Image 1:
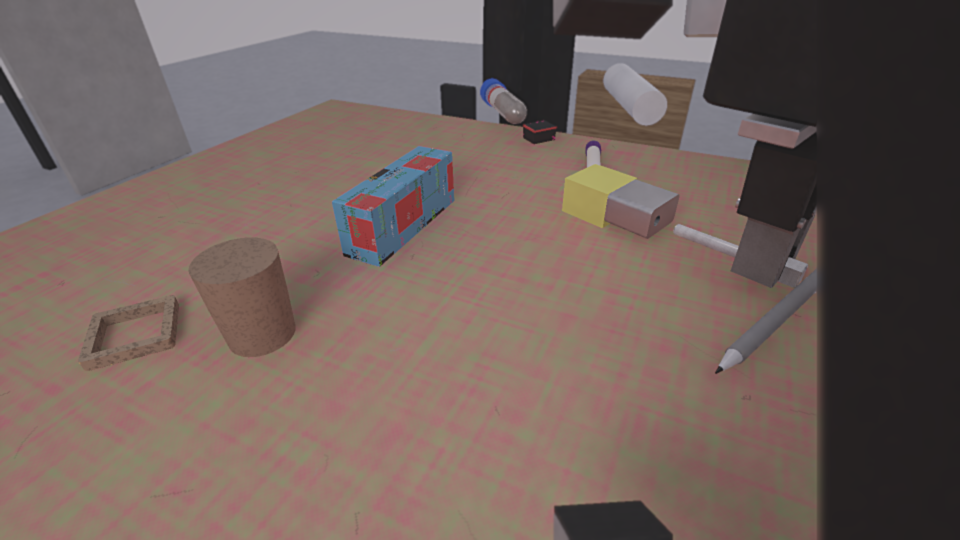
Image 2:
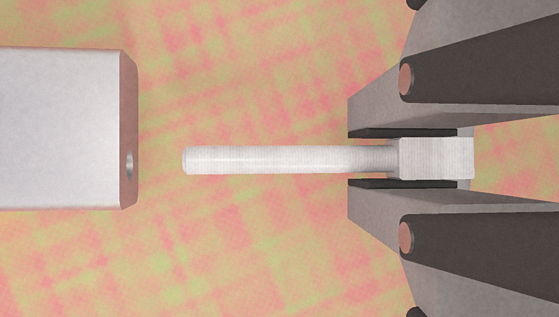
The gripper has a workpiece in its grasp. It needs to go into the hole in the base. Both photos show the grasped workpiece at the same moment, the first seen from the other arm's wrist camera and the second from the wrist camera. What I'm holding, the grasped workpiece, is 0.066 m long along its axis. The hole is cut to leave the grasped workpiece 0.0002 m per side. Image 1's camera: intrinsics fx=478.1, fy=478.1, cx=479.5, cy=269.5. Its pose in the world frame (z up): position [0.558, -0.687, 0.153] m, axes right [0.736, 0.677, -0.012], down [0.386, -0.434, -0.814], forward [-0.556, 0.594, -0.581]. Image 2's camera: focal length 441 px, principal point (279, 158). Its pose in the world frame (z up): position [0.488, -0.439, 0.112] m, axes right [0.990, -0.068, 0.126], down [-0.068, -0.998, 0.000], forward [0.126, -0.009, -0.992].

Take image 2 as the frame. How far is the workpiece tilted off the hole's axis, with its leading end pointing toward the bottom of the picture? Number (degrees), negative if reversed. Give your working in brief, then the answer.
Leading end at (183, 160)
50 mm back along its center line: (400, 158)
If it were straight, that would be at (399, 160)
The difference has a component of 1.5 px toward the top of the picture
At about 4.26 px/mm, that's 1.5 / 4.26 = 0.4 mm
Its tail end leans asin(0.4 / 50) = 0° that way
=> 0
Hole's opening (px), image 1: (657, 220)
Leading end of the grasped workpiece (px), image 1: (675, 228)
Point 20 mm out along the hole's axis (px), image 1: (689, 233)
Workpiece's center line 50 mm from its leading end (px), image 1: (767, 263)
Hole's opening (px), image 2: (129, 165)
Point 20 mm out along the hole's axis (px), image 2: (223, 165)
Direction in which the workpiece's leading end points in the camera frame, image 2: [-0.99, 0.01, -0.12]
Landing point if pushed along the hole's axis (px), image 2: (130, 160)
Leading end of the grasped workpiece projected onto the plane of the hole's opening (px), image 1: (657, 221)
